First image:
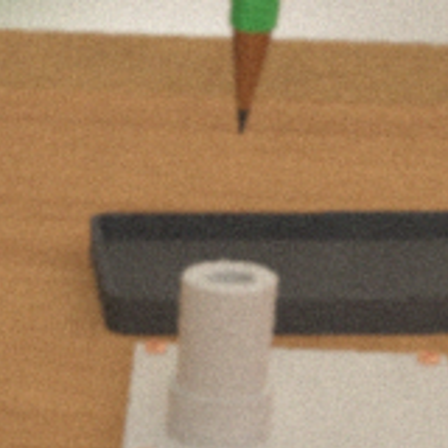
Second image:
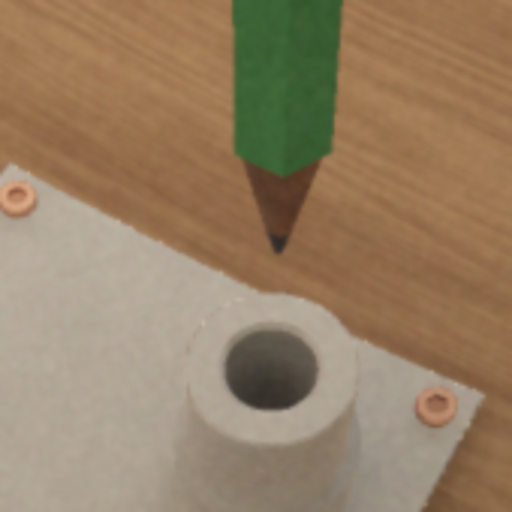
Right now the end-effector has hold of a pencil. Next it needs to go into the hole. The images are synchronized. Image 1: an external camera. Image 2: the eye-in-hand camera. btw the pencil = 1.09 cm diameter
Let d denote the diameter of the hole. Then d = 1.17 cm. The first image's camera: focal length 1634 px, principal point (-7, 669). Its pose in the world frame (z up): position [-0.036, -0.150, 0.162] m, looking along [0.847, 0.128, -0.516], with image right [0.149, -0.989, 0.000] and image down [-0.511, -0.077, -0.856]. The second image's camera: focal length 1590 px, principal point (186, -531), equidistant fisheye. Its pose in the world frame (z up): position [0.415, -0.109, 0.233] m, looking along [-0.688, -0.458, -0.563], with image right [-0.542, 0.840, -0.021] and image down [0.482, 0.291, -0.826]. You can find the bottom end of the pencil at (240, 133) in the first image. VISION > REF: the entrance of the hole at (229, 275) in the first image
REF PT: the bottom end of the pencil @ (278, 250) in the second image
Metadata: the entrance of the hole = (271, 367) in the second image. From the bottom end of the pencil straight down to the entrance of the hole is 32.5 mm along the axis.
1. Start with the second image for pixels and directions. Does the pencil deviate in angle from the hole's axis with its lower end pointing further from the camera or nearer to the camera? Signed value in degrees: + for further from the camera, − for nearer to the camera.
-3
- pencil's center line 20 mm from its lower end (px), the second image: (281, 147)
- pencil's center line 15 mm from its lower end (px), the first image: (248, 64)
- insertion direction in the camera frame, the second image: [0.02, 0.83, 0.56]
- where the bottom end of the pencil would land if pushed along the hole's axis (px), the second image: (271, 366)
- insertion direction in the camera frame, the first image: [0.00, 0.86, 0.52]
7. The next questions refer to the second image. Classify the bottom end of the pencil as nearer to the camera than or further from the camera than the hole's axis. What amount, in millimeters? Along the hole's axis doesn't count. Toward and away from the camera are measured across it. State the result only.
0.2 mm further
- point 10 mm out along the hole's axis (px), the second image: (273, 335)
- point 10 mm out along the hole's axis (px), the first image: (232, 233)
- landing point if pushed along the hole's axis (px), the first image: (229, 276)
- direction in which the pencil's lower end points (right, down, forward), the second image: [0.02, 0.86, 0.51]
